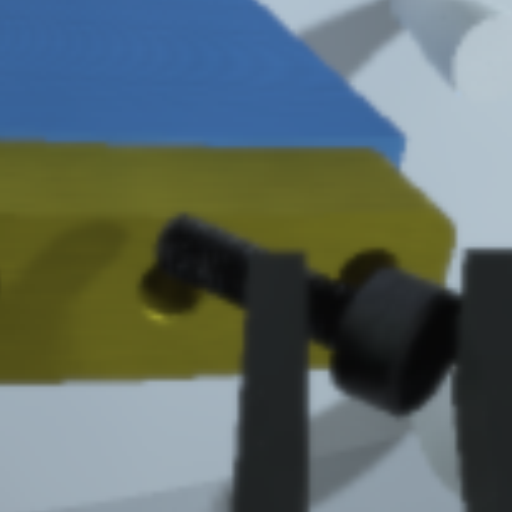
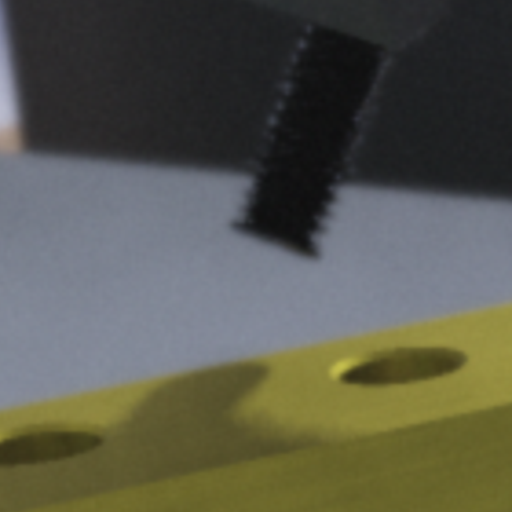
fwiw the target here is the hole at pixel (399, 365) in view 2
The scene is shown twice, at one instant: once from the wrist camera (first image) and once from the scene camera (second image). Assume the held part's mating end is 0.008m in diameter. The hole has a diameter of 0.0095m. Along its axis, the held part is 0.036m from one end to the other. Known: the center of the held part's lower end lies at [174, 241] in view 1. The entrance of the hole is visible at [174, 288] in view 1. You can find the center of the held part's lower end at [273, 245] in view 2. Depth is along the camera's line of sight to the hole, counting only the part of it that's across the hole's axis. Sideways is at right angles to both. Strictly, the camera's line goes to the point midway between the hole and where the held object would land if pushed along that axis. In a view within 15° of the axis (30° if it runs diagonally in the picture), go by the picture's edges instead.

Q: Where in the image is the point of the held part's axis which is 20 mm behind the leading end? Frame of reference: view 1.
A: [308, 303]
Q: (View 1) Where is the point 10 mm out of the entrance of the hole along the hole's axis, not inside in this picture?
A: [199, 330]
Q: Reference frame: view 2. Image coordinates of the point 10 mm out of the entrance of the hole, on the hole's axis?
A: [385, 236]
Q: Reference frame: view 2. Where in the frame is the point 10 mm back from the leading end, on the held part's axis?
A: [317, 125]
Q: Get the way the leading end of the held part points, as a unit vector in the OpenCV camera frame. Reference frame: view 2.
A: [-0.34, 0.94, -0.05]
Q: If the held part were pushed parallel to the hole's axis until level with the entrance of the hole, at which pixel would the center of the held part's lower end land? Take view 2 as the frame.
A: [285, 346]
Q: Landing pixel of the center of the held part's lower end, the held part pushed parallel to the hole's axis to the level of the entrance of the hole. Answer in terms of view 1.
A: [155, 209]
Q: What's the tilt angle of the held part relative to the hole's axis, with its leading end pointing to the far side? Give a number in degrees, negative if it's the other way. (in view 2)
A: -16
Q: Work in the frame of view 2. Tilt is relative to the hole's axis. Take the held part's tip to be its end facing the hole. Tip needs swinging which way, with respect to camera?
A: Away from the camera.
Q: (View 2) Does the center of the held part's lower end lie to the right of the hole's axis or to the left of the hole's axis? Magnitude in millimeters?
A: 8.5 mm left
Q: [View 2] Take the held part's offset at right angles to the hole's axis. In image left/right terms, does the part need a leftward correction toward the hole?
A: No
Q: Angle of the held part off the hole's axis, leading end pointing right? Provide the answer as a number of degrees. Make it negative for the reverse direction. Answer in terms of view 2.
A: -26
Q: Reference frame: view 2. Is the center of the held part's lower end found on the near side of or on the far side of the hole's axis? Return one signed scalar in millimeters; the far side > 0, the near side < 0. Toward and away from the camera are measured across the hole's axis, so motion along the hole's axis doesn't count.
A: +9.8
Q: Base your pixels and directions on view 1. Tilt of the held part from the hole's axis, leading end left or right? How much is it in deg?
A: 27° left
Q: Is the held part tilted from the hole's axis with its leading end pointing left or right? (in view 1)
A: Left
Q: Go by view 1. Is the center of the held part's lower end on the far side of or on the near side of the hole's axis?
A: Near side
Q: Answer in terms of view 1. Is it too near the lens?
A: Yes
